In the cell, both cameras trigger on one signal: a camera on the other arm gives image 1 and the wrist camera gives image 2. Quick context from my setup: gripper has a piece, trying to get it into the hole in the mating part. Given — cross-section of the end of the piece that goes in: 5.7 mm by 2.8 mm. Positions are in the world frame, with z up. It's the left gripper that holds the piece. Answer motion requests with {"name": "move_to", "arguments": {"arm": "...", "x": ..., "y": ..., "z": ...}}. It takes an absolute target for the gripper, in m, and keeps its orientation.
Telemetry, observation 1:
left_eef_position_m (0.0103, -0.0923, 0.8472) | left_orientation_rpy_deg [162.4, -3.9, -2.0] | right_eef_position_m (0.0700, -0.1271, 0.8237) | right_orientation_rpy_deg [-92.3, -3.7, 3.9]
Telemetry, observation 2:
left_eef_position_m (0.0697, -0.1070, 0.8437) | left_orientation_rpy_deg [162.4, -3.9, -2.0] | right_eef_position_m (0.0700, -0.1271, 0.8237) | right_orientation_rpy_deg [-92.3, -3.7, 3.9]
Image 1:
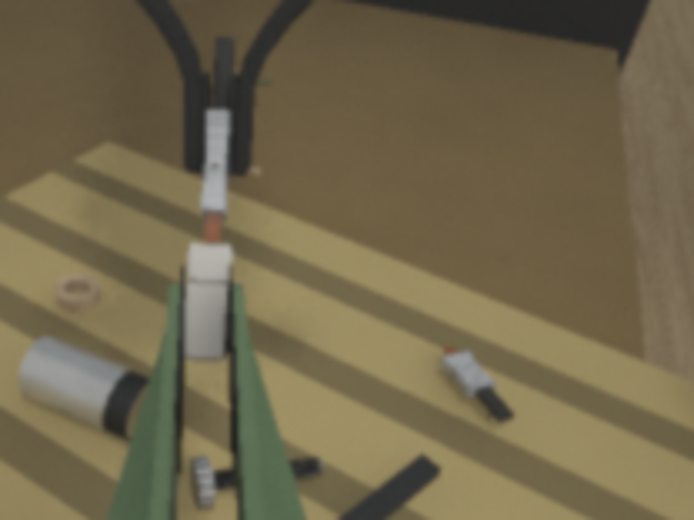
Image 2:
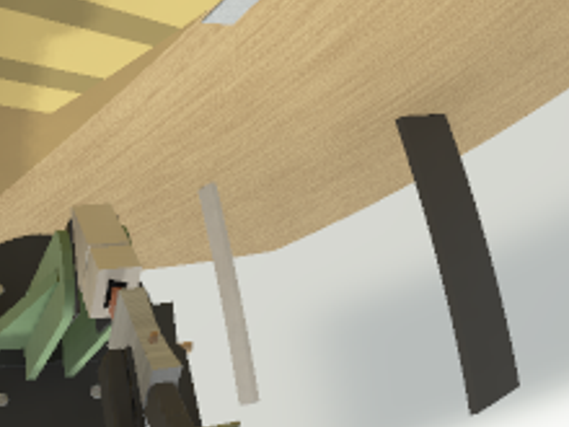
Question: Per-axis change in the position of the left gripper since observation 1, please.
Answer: (0.0594, -0.0147, -0.0035)
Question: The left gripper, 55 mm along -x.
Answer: {"name": "move_to", "arguments": {"arm": "left", "x": 0.0147, "y": -0.1070, "z": 0.8437}}
